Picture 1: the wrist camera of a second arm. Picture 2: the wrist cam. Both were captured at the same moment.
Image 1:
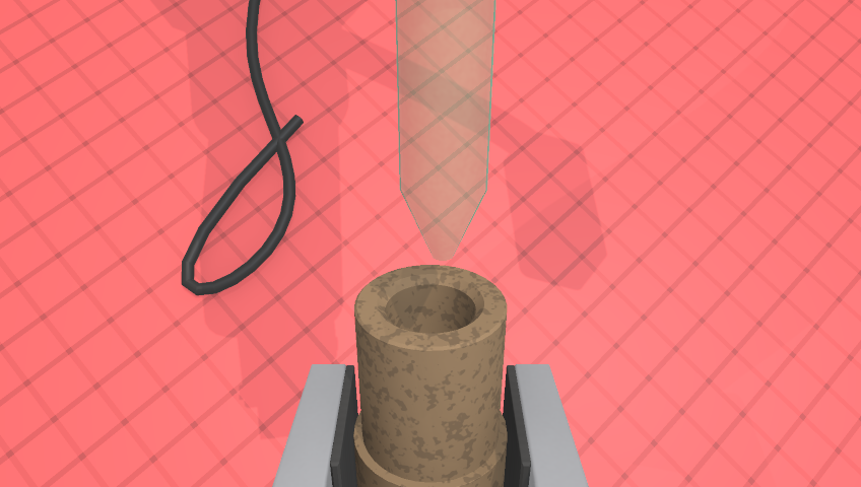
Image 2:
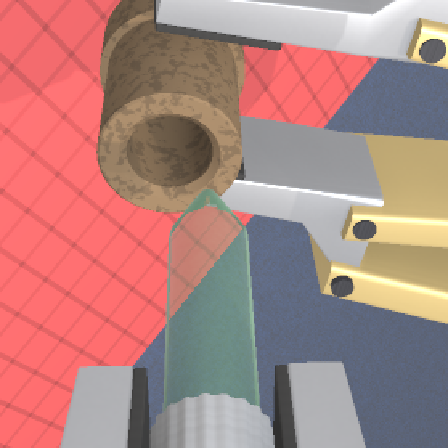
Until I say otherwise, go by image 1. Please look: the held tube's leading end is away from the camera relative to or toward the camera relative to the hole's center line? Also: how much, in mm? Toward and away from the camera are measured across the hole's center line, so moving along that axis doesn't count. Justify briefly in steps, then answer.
Image 1: leading end at (442, 255), hole at (430, 301)
Image 2: leading end at (207, 196), hole at (169, 156)
Let g be the gap along the axis, d the offset away from image 1's camera, and s the offset to the right in image 1
s ≈ 1.7 mm
In image 1 it looks 6.3 mm out along the axis: 0.84 g + 0.55 d - 0.01 s = 6.3
In image 2 it looks 6.0 mm across the axis (right is positive): -0.99 d + 0.16 s = 6.0
Solving: g = 11.3 mm, d = -5.8 mm
So: toward, 5.8 mm
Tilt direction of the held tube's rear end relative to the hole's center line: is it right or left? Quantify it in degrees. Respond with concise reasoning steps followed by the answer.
Leading end at (442, 255)
30 mm back along its center line: (445, 29)
If it were straight, that would be at (445, 29)
The difference has a component of 0.0 px right
At about 8.66 px/mm, that's 0.0 / 8.66 = 0.0 mm
Its rear end leans asin(0.0 / 30) = 0° that way
So: 0 degrees
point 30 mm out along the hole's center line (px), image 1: (431, 110)
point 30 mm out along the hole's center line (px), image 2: (165, 281)
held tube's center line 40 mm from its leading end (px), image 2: (211, 398)
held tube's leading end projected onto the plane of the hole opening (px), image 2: (207, 154)
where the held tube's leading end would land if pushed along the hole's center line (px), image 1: (441, 323)
